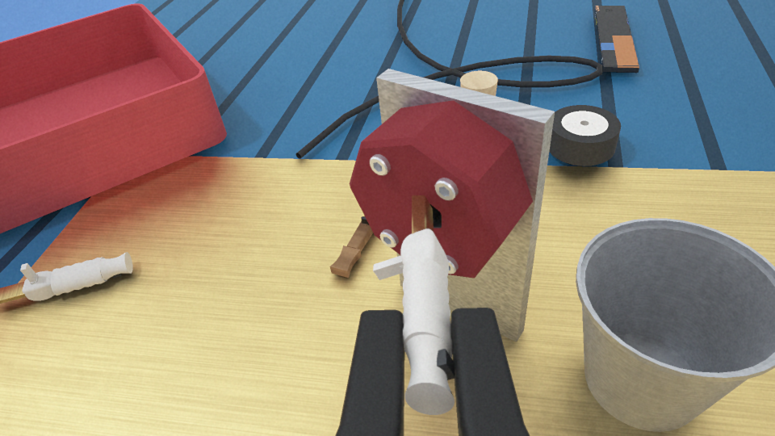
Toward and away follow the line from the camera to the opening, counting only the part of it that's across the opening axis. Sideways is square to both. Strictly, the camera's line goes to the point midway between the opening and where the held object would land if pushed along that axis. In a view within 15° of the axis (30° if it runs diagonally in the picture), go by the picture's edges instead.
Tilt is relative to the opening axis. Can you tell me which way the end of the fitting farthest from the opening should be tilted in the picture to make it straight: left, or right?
Left

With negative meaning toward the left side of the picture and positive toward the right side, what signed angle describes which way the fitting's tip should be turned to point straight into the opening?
+26.2°

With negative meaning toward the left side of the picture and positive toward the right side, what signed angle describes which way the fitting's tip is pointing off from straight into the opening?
-26.2°

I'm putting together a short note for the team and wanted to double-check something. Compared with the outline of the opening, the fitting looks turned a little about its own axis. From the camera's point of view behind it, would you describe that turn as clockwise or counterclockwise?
Counterclockwise

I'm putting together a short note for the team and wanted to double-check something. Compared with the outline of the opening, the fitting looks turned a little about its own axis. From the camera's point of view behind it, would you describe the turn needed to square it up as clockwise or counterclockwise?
Clockwise

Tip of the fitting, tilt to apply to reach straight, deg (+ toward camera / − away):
22.7°

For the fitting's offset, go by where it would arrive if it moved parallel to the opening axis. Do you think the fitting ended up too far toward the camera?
Yes

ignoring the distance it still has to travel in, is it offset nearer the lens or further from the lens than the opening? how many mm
nearer the lens, 3.7 mm

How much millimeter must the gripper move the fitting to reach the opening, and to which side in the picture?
4.7 mm to the right

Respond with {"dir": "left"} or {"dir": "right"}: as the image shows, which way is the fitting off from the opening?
{"dir": "left"}
